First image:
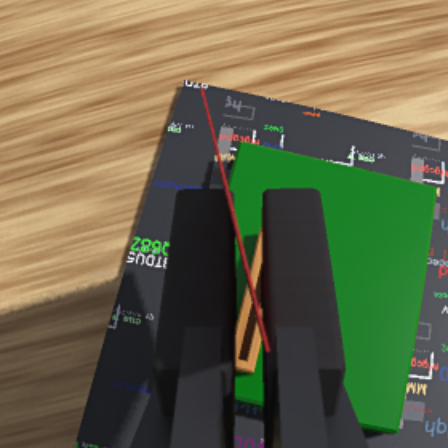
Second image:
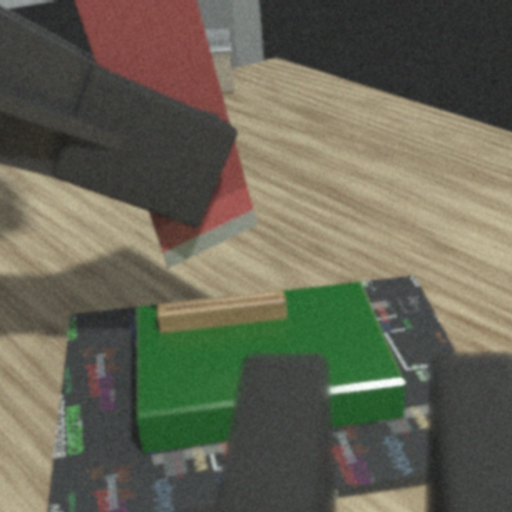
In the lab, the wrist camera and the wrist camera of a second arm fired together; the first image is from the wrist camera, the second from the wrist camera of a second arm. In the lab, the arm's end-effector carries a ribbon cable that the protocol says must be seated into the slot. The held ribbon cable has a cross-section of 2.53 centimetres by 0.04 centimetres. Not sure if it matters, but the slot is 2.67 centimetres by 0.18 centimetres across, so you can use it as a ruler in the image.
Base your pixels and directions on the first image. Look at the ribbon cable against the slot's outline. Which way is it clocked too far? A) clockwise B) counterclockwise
B
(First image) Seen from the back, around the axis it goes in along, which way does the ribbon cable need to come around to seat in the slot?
Clockwise
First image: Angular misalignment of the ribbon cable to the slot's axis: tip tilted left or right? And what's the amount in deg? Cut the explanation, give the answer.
Right, 3°
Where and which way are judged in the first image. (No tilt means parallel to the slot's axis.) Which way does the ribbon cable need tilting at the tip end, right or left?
Left
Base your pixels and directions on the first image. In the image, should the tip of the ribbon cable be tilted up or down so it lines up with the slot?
down
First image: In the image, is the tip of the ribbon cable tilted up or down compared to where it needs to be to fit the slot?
up
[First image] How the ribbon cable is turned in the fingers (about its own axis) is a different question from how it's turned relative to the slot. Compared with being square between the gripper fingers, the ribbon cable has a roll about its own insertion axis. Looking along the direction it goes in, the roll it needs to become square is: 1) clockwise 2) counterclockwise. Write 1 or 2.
1
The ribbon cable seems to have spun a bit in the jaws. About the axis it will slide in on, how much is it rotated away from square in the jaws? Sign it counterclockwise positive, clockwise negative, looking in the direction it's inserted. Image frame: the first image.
14°
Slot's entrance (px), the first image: (257,297)
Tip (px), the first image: (247,278)
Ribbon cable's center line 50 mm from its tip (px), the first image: (237,232)
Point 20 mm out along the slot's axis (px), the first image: (262,272)
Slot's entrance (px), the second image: (221,301)
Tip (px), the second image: (213,245)
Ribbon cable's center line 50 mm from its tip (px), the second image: (146,26)
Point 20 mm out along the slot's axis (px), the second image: (211,225)
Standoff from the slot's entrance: 13.6 mm
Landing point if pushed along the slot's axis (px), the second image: (220,296)
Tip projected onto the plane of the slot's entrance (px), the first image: (245,294)
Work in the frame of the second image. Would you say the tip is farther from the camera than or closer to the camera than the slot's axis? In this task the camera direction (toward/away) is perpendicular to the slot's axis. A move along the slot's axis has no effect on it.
Farther
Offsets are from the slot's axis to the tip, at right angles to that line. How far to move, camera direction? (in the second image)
2.6 mm toward the camera.
